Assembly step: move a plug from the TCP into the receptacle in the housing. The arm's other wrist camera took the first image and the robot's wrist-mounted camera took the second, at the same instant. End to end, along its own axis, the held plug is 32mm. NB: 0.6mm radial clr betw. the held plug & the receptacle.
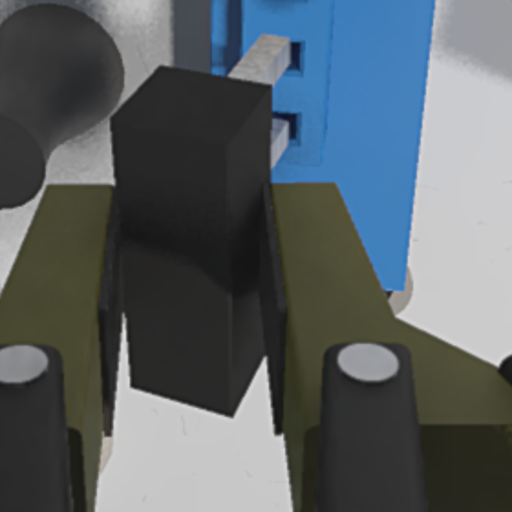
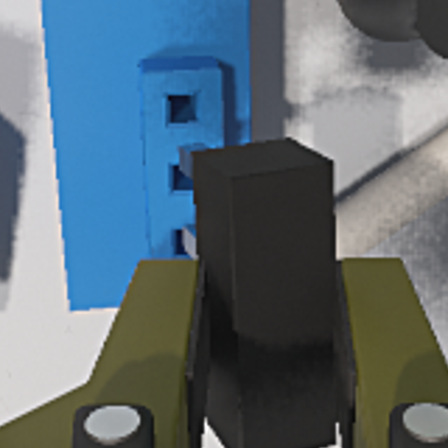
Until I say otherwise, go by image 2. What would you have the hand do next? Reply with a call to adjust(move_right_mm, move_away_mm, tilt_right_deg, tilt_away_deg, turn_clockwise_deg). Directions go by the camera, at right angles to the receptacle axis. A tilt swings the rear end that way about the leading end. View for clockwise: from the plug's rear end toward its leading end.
adjust(1.2, 0.2, -13, 1, 0)

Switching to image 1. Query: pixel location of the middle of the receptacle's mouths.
(284, 57)

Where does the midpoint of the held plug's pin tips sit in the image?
(274, 130)

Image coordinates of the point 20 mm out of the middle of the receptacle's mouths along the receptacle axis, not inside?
(268, 117)

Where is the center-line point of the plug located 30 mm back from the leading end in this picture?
(183, 265)

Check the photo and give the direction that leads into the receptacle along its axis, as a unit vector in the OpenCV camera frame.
[0.18, -0.45, 0.87]

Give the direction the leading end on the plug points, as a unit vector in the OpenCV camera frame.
[0.40, -0.48, 0.78]

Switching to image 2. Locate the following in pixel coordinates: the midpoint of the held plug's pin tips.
(195, 235)

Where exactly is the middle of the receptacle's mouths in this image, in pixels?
(186, 178)

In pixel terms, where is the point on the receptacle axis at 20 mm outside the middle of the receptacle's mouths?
(200, 224)

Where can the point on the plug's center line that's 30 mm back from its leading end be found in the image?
(278, 313)

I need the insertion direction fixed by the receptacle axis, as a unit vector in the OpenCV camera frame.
[-0.18, -0.36, 0.92]

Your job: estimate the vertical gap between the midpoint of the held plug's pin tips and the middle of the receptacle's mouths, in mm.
24 mm

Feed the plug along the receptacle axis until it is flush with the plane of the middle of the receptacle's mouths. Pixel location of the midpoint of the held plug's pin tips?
(179, 179)

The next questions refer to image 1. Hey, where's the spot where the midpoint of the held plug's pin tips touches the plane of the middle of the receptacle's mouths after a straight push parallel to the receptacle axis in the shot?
(292, 57)

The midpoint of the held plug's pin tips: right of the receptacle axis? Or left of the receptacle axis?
Right

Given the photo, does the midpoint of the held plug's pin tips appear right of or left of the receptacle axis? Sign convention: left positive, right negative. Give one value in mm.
-1
